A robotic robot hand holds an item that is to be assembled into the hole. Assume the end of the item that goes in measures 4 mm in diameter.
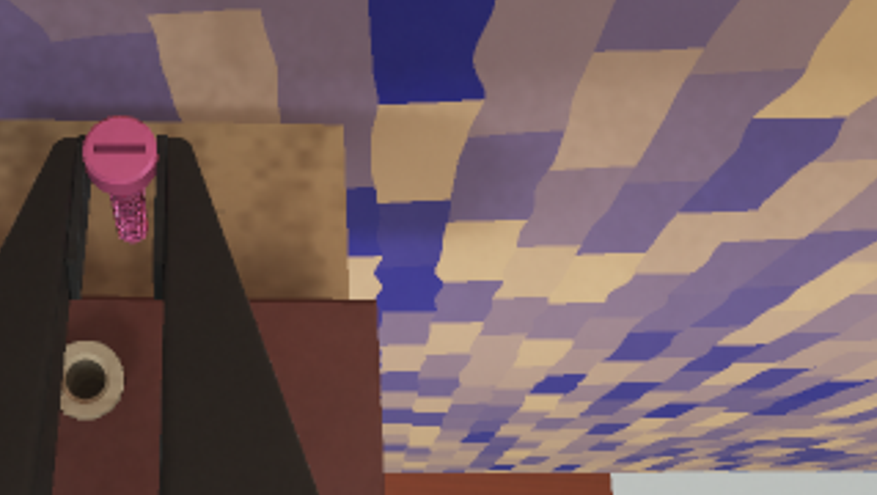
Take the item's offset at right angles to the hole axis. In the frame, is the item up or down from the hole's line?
It's up from the line in the frame.
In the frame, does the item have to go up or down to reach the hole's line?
It has to go down in the frame.
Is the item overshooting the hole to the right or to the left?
right
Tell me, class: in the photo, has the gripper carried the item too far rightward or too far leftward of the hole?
It has carried it too far rightward.
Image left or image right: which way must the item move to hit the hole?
Image left
